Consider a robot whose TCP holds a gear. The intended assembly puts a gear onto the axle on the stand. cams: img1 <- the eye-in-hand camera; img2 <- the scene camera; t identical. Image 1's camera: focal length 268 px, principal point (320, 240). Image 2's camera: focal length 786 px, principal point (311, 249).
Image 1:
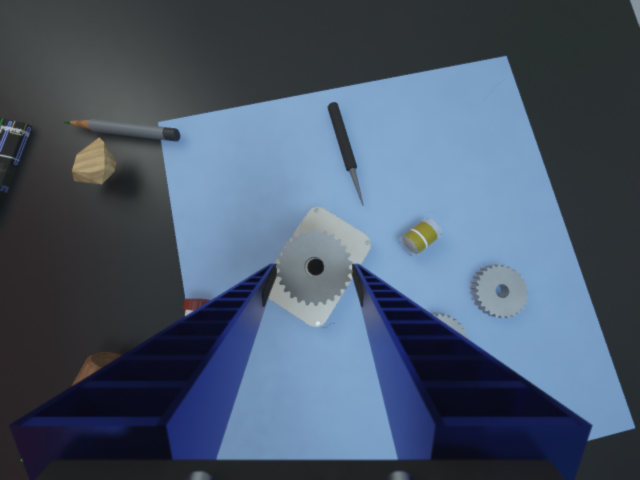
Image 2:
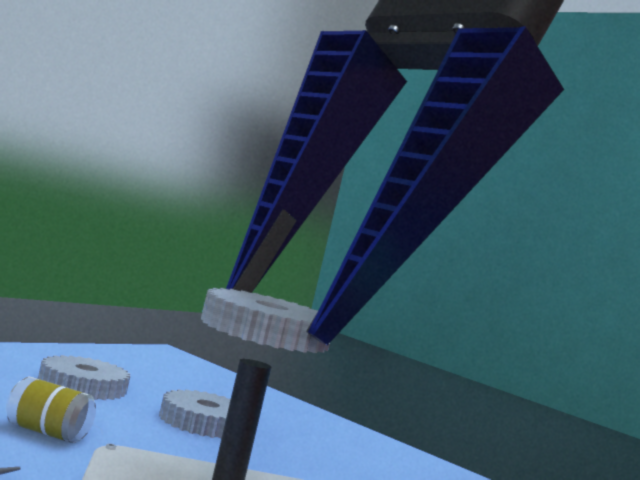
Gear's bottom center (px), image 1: (314, 267)
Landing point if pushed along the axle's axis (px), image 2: (257, 364)
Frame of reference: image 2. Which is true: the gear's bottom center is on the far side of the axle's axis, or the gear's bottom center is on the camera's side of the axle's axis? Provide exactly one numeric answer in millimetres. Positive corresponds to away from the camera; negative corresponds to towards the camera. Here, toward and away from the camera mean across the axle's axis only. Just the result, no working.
-0.2
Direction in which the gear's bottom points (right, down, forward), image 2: [-0.24, 0.97, 0.05]
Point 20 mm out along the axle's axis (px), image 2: (268, 309)
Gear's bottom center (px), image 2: (265, 333)
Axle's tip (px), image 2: (255, 363)
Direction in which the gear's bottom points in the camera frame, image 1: [0.00, 0.13, 0.99]
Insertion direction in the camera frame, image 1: [-0.02, 0.13, 0.99]
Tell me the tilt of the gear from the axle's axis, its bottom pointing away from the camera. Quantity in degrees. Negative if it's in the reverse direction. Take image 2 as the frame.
1
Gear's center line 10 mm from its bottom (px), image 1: (314, 266)
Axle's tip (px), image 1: (315, 267)
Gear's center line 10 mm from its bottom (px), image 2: (271, 306)
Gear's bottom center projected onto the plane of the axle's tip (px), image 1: (314, 267)
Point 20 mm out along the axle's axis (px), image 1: (315, 266)
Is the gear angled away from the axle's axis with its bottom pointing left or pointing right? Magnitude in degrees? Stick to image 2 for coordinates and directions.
1° left
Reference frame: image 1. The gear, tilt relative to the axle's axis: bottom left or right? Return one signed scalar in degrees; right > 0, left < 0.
1
